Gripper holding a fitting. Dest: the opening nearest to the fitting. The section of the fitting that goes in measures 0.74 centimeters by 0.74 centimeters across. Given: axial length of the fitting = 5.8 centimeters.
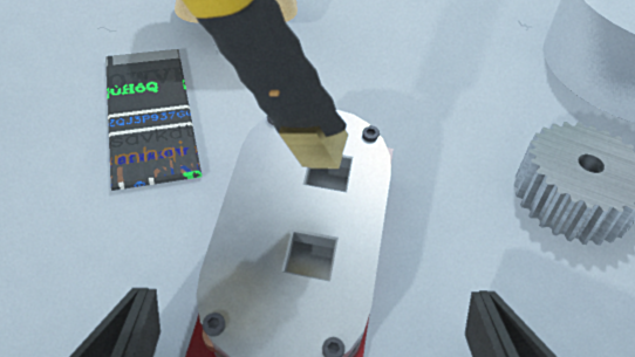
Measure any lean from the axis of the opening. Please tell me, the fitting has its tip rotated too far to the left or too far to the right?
Too far to the right.
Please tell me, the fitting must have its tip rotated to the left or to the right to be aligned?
To the left.
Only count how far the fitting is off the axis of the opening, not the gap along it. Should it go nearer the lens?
No
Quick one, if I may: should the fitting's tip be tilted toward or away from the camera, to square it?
Away
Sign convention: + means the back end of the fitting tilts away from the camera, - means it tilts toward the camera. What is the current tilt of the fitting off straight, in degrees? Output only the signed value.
+2
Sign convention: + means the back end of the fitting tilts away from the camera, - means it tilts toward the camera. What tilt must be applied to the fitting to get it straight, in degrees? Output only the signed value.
-2
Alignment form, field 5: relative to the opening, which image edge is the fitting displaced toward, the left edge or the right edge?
Left edge
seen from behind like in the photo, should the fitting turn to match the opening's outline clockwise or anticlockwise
anticlockwise
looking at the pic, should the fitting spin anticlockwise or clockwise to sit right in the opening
anticlockwise
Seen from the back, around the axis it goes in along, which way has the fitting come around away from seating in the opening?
Clockwise
